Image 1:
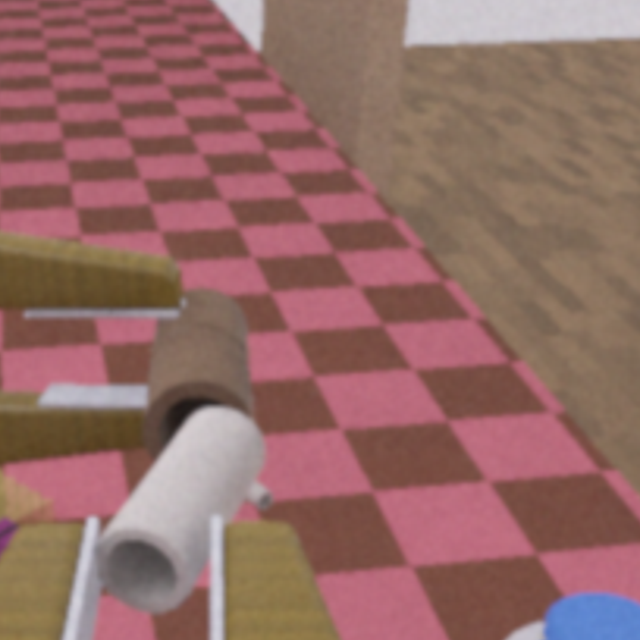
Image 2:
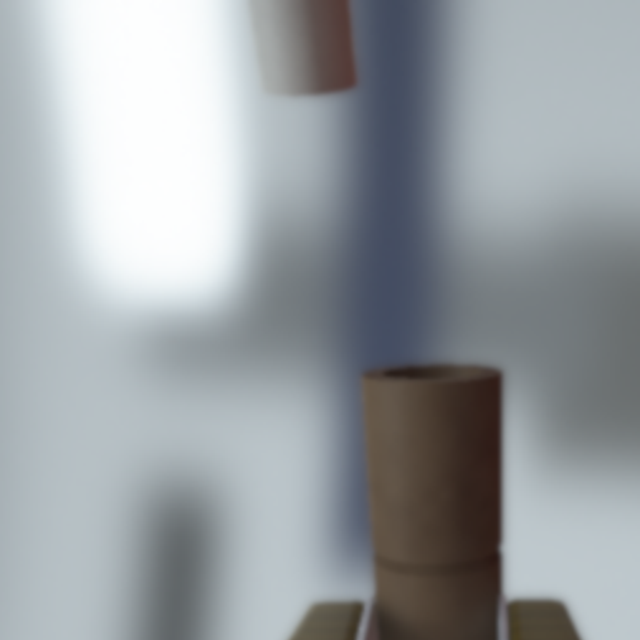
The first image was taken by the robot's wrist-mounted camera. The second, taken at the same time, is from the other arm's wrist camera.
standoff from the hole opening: 24.5 mm
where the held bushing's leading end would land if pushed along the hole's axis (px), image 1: (221, 351)
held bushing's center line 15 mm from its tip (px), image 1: (172, 525)
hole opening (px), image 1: (198, 432)
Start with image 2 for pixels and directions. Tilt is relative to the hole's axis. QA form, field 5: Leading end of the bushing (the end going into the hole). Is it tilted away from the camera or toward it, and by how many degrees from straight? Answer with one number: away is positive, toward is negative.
17.5°
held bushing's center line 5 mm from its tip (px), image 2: (300, 19)
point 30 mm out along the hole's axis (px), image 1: (194, 568)
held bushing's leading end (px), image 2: (309, 86)
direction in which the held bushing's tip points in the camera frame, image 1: [0.32, -0.51, 0.80]
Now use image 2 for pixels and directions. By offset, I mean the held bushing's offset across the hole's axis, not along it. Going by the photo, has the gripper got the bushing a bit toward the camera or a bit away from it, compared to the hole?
A bit away from the camera, 4.7 mm.
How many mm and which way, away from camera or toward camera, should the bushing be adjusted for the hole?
4.7 mm toward the camera.
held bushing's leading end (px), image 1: (223, 447)
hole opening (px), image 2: (432, 372)
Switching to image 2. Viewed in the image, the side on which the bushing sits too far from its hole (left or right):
Left
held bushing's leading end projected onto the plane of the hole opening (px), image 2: (331, 369)
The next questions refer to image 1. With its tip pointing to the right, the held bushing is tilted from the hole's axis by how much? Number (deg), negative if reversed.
17.6
